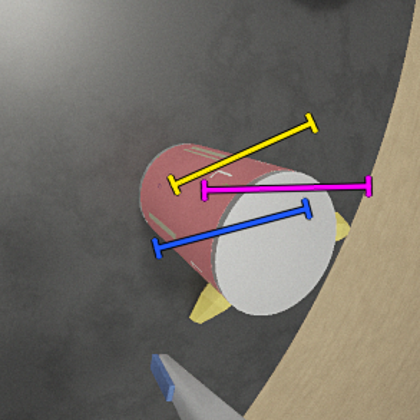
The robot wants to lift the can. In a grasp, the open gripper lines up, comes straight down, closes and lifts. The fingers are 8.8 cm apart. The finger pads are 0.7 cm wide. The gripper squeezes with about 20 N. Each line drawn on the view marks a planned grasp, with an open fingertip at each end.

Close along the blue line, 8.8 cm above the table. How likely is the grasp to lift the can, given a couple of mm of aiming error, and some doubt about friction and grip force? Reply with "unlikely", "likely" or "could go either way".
likely
